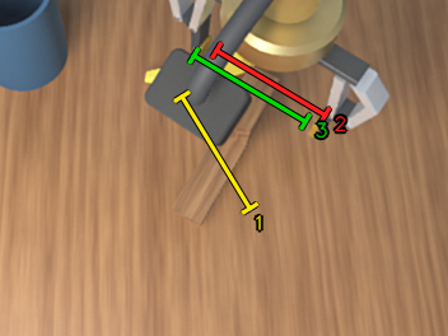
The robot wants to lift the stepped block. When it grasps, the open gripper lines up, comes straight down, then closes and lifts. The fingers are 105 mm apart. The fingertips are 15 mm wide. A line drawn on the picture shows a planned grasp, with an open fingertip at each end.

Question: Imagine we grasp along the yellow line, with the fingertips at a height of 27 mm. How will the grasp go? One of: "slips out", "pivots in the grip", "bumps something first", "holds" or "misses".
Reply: misses
